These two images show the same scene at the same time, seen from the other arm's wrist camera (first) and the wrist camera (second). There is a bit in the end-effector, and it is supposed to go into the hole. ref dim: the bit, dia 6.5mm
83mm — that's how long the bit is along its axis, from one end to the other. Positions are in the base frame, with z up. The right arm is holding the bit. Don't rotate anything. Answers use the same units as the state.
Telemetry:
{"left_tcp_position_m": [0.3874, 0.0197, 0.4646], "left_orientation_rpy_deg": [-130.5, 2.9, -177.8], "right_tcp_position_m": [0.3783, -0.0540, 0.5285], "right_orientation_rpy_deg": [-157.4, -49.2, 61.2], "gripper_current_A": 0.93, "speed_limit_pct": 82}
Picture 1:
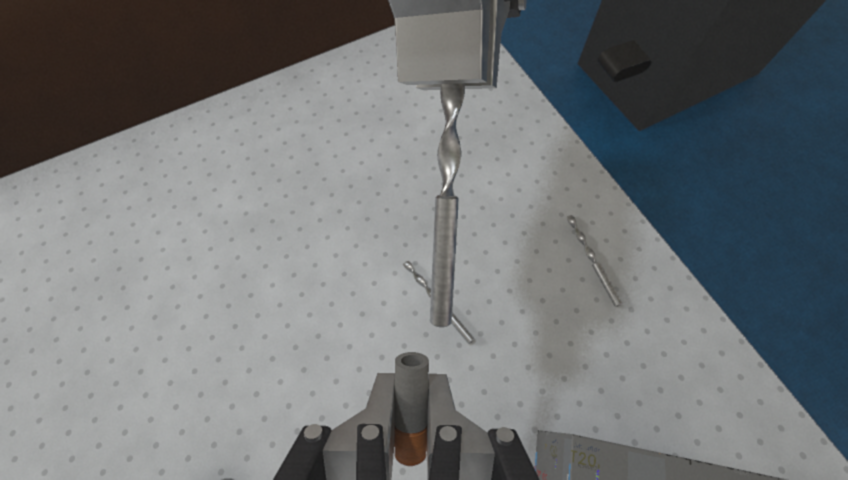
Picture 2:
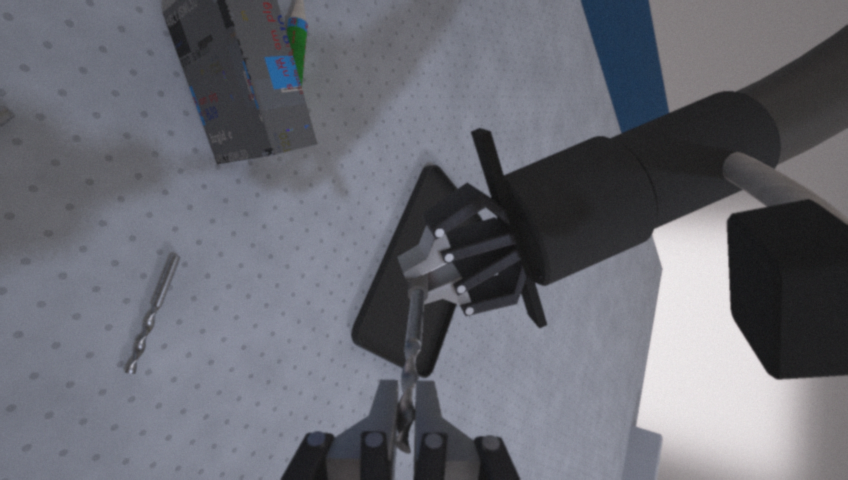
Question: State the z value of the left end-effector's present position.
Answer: 0.4646
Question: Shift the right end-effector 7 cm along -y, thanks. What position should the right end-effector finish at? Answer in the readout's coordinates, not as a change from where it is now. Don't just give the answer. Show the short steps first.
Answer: Now at [0.3783, -0.0540, 0.5285]
Move by [0.0000, -0.0700, 0.0000]
x: 0.3783 + 0.0000 = 0.3783
y: -0.0540 - 0.0700 = -0.1240
z: 0.5285 + 0.0000 = 0.5285
=> [0.3783, -0.1240, 0.5285]
